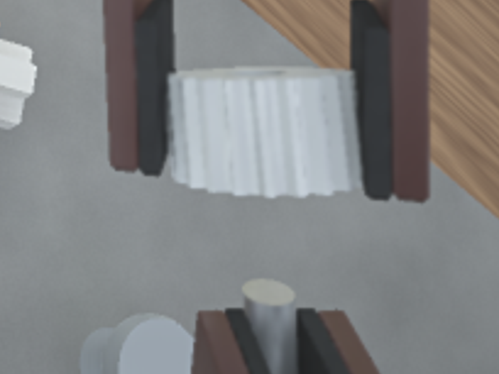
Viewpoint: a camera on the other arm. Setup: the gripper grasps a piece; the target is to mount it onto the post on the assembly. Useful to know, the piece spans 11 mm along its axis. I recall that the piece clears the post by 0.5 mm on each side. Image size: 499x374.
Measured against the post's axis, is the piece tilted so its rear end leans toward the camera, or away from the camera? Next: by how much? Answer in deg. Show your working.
Leading end at (264, 176)
10 mm back along its center line: (255, 83)
If it were straight, that would be at (261, 86)
The difference has a component of 4.3 px away from the camera
At about 2.43 px/mm, that's 4.3 / 2.43 = 1.8 mm
Its rear end leans asin(1.8 / 10) = 10° that way, so its leading end points toward the camera
=> Away, 10°
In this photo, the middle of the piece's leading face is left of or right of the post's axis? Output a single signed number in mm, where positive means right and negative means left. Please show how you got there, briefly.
Leading end at (264, 176), post at (268, 291)
Gap along the axis ≈ 14.6 mm
Pushed straight on, it lands at (270, 306)
Its miss has a component of 1.1 px right
Scale that way ≈ 9.59 px/mm
Offset = 1.1 / 9.59 = 0.1 mm
=> 0.1
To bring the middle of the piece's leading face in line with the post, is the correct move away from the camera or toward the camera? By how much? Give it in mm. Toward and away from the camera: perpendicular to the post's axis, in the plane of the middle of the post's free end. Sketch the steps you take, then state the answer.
Leading end at (264, 176), post at (268, 291)
Gap along the axis ≈ 14.6 mm
Pushed straight on, it lands at (270, 306)
Its miss has a component of 14.9 px toward the camera
Scale that way ≈ 4.7 px/mm
Offset = 14.9 / 4.7 = 3.2 mm
=> Away, 3.2 mm
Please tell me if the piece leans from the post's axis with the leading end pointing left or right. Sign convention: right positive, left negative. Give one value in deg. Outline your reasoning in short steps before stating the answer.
Leading end at (264, 176)
10 mm back along its center line: (255, 83)
If it were straight, that would be at (261, 86)
The difference has a component of 5.1 px left
At about 9.63 px/mm, that's 5.1 / 9.63 = 0.5 mm
Its rear end leans asin(0.5 / 10) = 3° that way, so its leading end points right
=> 3
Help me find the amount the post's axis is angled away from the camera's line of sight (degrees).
62°
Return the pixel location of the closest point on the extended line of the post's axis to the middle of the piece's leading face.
(263, 166)
